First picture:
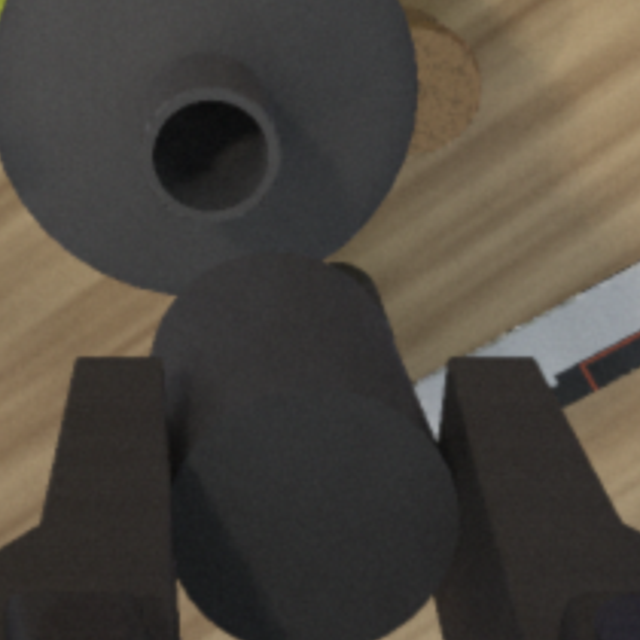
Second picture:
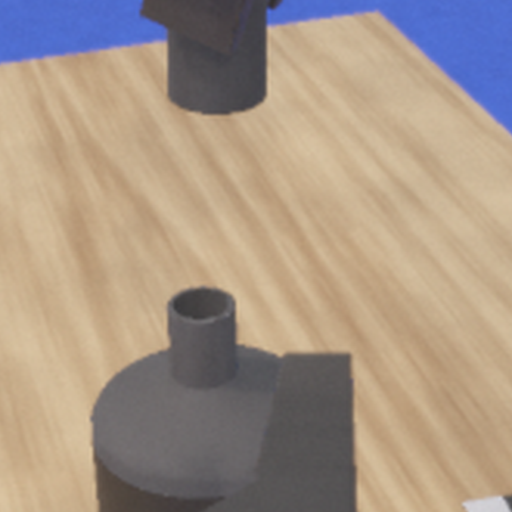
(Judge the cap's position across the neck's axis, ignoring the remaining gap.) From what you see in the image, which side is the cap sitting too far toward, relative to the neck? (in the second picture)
The right
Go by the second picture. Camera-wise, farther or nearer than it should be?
Farther
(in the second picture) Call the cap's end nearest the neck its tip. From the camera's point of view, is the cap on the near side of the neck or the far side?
The far side.
